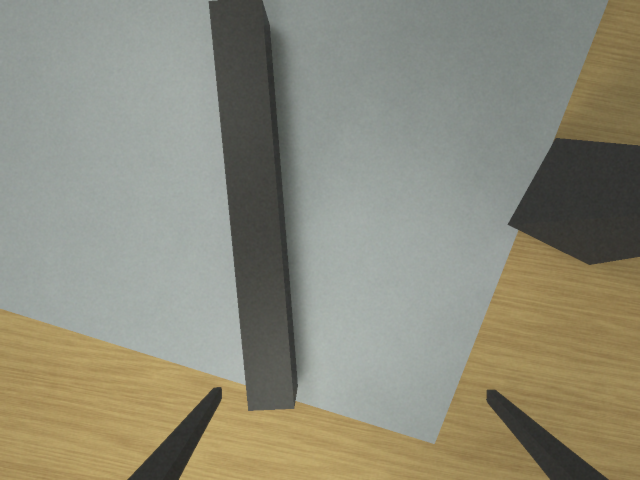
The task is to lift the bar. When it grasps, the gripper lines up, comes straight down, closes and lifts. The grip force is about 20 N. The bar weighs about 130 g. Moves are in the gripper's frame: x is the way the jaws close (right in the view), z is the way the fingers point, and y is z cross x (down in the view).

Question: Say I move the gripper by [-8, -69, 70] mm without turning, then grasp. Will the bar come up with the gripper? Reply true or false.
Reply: false

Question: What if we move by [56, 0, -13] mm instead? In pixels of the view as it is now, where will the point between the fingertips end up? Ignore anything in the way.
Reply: [523, 419]

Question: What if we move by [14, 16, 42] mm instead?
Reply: [372, 371]

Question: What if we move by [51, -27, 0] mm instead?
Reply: [490, 327]

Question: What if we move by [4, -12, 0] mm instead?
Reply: [362, 364]

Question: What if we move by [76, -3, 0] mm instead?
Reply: [552, 388]

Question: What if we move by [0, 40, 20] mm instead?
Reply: [348, 446]

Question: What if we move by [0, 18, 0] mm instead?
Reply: [353, 436]
